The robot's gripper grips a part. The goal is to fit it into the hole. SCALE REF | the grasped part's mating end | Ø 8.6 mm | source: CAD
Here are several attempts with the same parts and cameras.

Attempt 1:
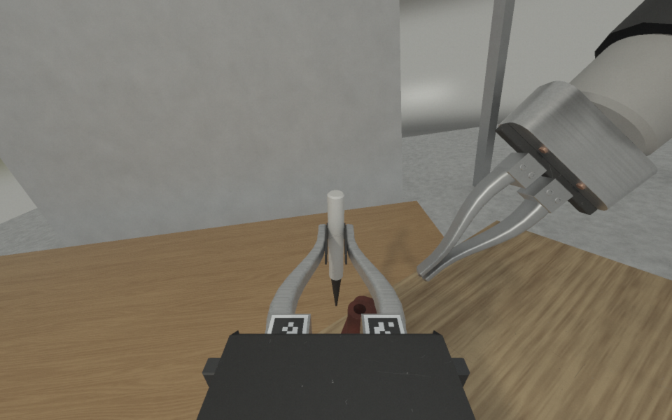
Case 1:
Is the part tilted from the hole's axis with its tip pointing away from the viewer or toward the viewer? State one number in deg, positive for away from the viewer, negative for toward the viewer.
2
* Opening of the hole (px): (359, 309)

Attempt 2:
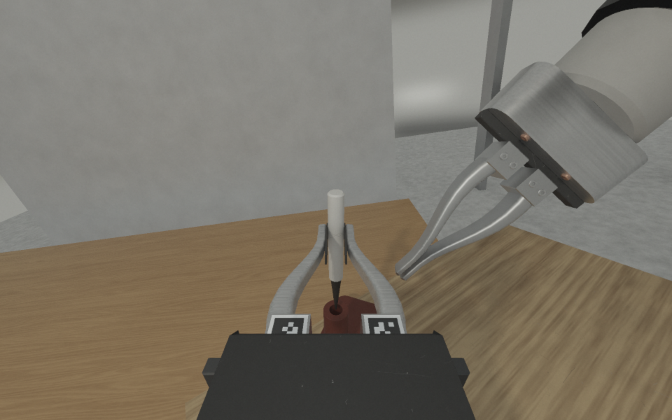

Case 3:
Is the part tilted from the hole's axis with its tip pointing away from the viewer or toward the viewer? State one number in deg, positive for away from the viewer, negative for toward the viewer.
0
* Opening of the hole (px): (335, 309)

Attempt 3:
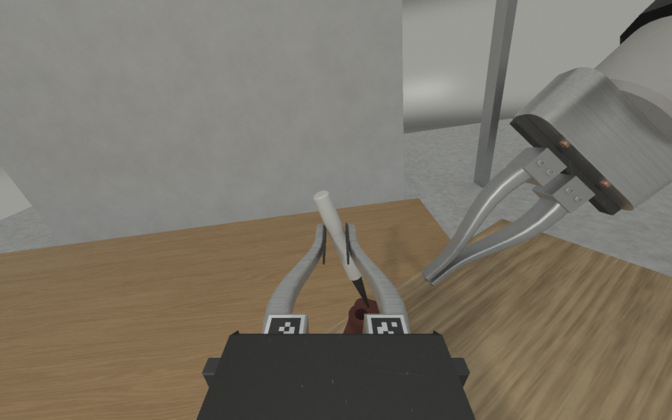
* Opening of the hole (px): (361, 314)

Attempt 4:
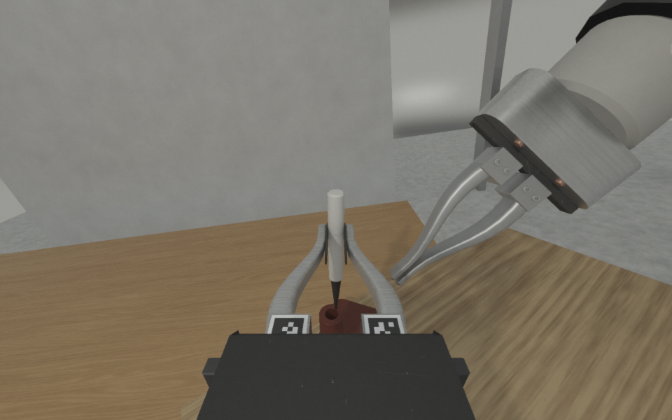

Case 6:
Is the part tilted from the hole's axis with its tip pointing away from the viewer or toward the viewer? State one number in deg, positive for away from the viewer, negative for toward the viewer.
0
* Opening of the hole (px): (331, 313)

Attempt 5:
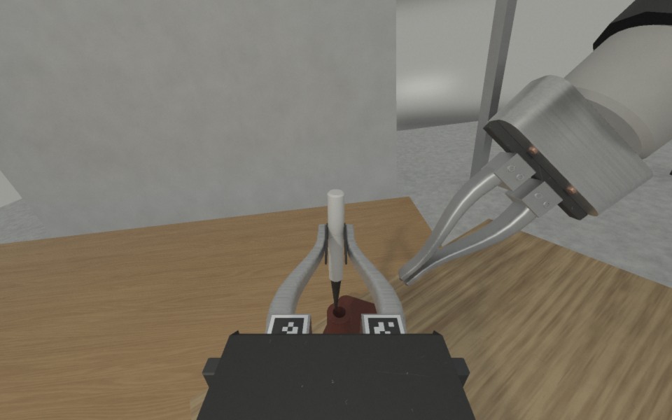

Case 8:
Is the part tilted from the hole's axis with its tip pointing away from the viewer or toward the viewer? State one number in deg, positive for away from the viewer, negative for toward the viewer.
-2
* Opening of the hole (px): (339, 312)

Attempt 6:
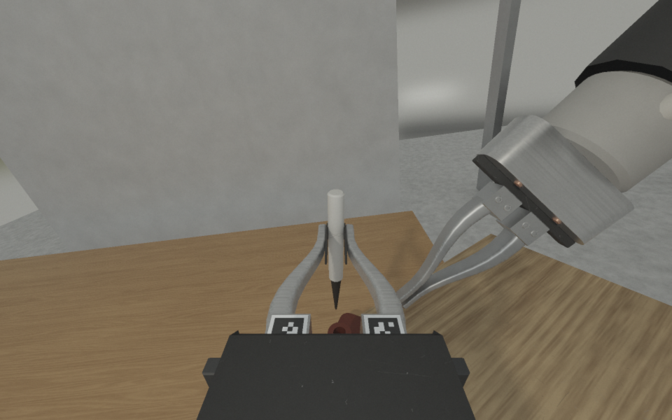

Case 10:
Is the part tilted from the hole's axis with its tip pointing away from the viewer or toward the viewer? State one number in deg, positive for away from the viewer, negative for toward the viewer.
0
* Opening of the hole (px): (339, 332)
